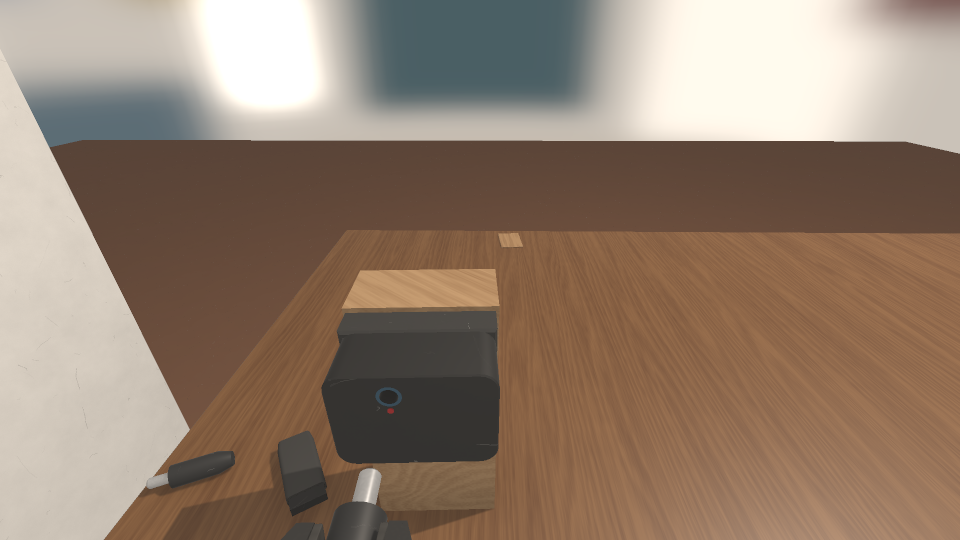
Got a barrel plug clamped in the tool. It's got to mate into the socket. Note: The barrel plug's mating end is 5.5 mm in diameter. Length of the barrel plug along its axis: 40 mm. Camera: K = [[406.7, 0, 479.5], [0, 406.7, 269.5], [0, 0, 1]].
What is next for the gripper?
It's lined up and straight, so push it straight in.
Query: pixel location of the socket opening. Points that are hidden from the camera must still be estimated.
(388, 396)
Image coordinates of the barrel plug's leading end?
(371, 472)
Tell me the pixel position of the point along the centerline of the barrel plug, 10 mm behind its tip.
(361, 512)
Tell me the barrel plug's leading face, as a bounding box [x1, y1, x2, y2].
[363, 467, 378, 477]
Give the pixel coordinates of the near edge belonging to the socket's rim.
(390, 390)
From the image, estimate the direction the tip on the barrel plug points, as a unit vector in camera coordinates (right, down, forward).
[-0.02, -0.48, 0.88]
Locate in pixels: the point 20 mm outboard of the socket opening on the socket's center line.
(375, 454)
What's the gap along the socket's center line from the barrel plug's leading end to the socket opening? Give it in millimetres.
25.2 mm
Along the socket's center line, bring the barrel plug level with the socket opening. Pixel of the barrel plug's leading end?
(388, 397)
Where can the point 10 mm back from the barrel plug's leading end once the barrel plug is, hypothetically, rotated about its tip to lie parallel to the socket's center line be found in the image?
(361, 512)
